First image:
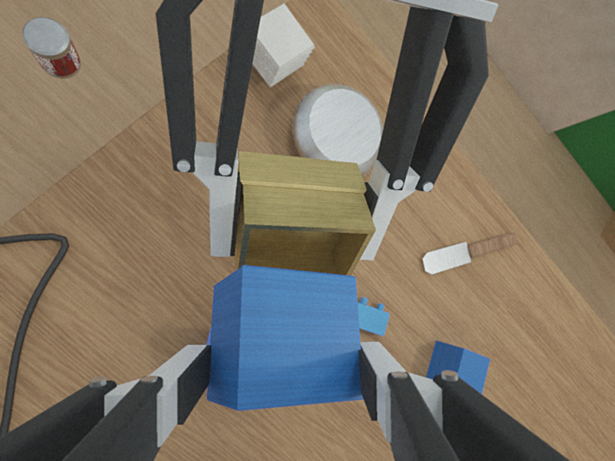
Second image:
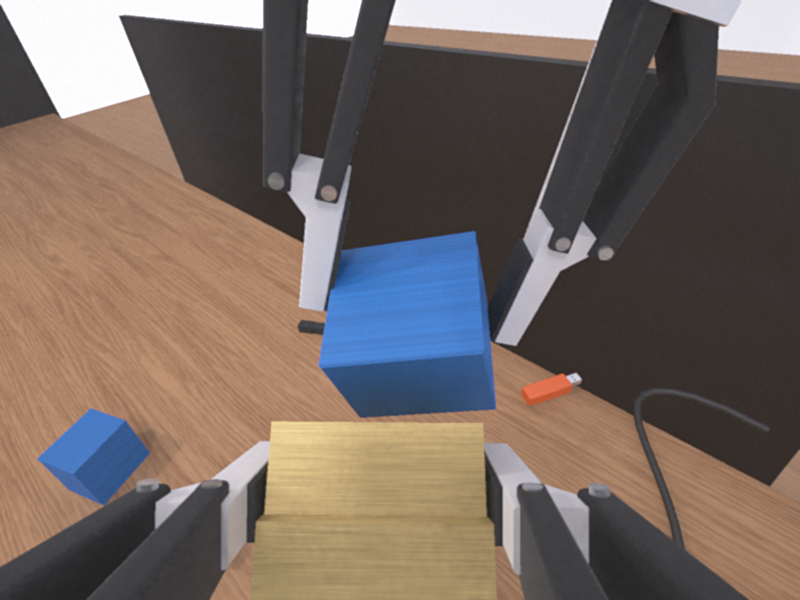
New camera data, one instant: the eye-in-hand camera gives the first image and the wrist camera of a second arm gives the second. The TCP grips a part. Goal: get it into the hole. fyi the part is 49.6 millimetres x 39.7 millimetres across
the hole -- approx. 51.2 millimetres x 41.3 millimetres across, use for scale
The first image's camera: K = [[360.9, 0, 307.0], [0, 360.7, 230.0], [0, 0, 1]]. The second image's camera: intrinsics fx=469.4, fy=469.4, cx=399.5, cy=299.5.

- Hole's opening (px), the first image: (301, 260)
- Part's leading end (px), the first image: (282, 280)
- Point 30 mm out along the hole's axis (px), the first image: (311, 320)
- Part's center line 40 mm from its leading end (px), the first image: (282, 379)
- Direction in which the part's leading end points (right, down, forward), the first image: [-0.02, -0.94, 0.34]
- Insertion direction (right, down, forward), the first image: [-0.14, -0.75, 0.64]
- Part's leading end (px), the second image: (413, 390)
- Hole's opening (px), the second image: (381, 422)
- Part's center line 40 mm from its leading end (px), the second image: (415, 291)
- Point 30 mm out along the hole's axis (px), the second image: (383, 329)
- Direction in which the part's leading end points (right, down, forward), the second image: [-0.04, 0.80, -0.60]
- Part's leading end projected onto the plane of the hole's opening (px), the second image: (413, 423)
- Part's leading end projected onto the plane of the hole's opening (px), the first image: (280, 261)

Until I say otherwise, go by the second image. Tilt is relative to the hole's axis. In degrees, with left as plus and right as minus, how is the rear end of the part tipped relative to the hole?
-2.0°

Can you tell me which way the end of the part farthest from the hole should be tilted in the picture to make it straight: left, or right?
Left

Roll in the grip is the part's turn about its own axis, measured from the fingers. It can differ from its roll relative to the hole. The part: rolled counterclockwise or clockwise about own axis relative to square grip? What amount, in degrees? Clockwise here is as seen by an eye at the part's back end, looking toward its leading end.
Clockwise, 28.0°

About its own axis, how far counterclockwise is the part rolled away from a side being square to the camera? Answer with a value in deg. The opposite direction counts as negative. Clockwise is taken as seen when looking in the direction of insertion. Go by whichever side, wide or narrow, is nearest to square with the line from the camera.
-13.5

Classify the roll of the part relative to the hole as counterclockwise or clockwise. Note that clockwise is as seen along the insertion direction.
Clockwise

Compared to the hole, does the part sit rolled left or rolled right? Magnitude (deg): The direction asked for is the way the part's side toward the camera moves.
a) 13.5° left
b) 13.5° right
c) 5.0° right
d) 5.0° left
a

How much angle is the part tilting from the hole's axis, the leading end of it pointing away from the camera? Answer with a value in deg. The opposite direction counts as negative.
-21.6

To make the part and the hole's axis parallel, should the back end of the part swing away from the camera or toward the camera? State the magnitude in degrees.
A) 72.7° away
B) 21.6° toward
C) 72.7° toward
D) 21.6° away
B

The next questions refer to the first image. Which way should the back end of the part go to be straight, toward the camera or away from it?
Toward the camera, by 20.5°.

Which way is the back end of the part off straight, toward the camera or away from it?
Away from the camera, by 20.5°.
